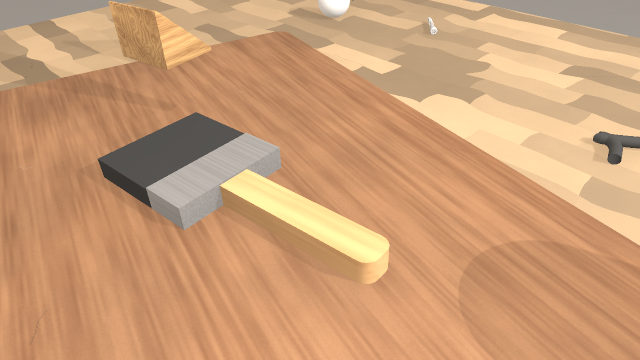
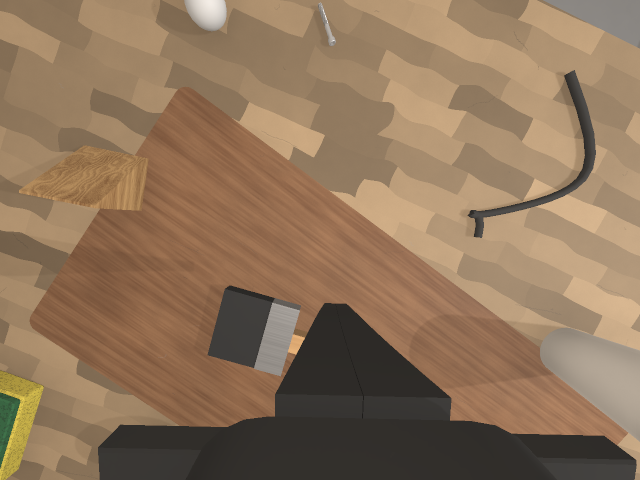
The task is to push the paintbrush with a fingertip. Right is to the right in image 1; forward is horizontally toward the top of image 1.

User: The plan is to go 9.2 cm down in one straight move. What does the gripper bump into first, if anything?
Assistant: The table
